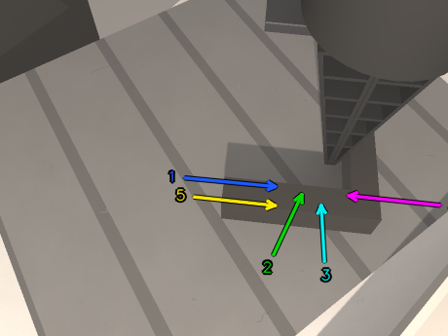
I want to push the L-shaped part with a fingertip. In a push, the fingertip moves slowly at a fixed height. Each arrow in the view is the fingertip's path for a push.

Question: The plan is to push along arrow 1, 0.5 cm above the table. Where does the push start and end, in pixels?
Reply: From [185, 177] to [275, 186]

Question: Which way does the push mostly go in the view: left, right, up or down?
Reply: right

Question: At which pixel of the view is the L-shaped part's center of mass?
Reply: [322, 185]

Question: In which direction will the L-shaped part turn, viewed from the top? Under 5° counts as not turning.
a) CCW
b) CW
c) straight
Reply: c
